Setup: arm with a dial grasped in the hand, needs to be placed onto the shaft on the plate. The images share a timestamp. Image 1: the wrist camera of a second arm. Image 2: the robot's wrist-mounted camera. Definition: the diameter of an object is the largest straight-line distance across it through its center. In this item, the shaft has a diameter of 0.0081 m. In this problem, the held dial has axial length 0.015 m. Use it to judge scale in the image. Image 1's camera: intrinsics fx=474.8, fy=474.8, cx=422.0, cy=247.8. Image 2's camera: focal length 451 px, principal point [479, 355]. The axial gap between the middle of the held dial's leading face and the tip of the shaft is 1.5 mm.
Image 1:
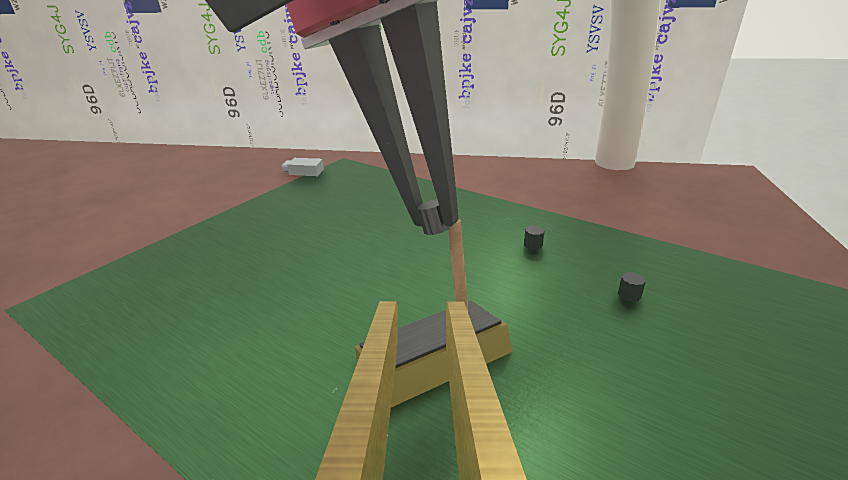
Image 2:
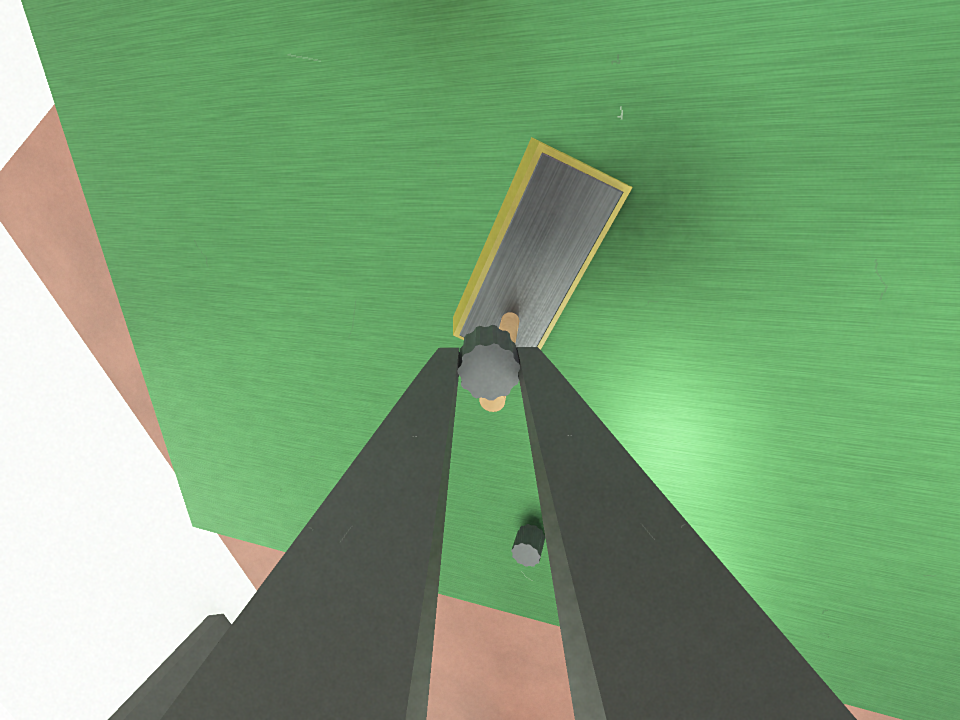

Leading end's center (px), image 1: [437, 229]
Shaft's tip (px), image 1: [454, 221]
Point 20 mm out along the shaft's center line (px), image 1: [451, 189]
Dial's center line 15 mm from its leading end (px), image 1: [431, 204]
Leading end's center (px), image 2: [488, 351]
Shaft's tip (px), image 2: [492, 401]
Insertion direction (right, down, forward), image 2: [0.14, -0.44, 0.89]
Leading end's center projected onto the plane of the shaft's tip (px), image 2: [488, 349]
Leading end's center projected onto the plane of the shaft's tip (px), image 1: [438, 231]
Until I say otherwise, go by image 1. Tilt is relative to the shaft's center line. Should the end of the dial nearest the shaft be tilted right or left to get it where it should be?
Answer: left
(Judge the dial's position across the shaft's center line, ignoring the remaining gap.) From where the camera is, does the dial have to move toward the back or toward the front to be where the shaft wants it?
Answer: back
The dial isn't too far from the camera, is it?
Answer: No, it isn't.
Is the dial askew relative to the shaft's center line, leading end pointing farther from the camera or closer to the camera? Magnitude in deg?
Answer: Closer, 1.5°
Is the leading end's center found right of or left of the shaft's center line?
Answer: Left
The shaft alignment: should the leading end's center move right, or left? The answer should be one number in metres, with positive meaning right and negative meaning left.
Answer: 0.0099
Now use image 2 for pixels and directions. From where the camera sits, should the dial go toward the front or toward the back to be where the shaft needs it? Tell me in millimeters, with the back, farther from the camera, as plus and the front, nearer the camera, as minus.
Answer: +17.4 mm
